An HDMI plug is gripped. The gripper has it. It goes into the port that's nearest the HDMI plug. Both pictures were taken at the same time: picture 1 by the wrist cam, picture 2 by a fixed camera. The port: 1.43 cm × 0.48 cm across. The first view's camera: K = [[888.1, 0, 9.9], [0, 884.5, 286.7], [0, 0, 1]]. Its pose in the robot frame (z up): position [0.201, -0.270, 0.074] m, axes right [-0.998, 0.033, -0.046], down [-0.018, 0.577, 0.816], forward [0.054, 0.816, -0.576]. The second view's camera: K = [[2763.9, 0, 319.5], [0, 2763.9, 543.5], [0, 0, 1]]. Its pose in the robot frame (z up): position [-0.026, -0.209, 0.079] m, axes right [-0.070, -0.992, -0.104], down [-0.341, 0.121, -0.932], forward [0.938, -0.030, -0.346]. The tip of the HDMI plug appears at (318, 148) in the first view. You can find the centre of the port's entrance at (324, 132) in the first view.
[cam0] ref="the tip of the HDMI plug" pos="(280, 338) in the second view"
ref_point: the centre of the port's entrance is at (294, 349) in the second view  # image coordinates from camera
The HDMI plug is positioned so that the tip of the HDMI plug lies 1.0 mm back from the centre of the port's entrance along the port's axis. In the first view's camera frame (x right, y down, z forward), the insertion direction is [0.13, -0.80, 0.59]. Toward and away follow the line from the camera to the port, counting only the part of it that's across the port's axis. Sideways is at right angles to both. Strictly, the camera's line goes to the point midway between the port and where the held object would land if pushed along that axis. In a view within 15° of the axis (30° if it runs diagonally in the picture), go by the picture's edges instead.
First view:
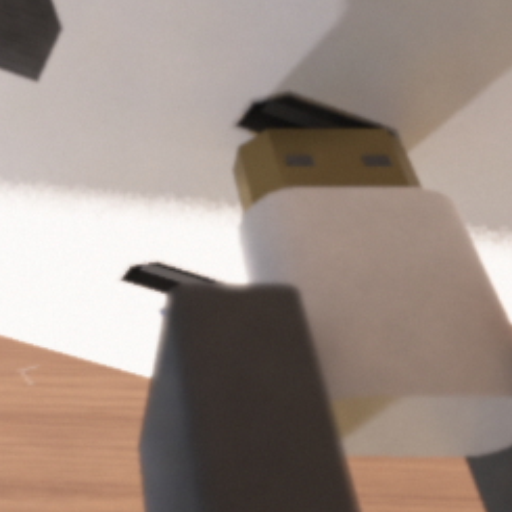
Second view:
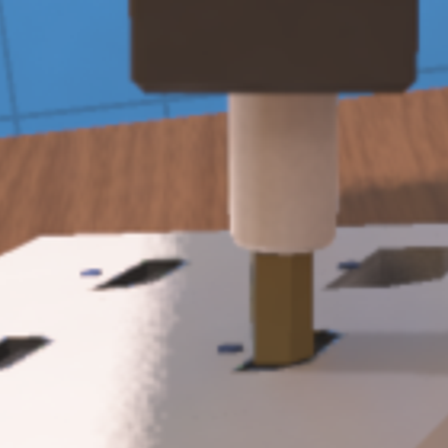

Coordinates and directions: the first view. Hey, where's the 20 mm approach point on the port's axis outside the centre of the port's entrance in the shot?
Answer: (347, 324)
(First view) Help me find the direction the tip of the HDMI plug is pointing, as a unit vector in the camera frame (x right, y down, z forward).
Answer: [0.01, -0.75, 0.67]
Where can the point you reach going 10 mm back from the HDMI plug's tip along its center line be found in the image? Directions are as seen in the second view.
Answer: (281, 212)
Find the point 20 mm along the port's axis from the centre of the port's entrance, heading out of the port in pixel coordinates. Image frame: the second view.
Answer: (272, 89)
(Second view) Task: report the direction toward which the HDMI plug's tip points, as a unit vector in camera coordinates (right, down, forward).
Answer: [-0.01, 0.93, 0.38]
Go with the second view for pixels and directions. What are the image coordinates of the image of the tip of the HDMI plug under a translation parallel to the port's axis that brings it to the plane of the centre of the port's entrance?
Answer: (281, 350)
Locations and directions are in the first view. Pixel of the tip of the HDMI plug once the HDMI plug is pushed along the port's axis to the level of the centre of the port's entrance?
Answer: (317, 140)
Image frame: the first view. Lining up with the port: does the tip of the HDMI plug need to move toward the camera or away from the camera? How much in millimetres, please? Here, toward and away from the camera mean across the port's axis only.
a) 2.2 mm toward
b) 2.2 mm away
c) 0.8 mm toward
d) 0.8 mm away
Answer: c
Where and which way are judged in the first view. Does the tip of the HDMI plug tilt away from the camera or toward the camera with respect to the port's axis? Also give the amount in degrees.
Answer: 3 degrees away
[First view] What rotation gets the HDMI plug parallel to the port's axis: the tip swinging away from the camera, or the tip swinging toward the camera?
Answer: toward
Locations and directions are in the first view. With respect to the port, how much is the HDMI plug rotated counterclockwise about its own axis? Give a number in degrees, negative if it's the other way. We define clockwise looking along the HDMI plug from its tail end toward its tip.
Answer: +19
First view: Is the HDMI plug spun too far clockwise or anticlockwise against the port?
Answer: anticlockwise
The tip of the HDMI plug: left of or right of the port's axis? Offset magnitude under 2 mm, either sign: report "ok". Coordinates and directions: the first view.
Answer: ok
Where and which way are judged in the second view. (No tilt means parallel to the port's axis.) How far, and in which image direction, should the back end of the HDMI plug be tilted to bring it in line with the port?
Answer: 5° to the left
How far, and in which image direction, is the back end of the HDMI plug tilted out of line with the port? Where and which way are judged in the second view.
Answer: 5° to the right
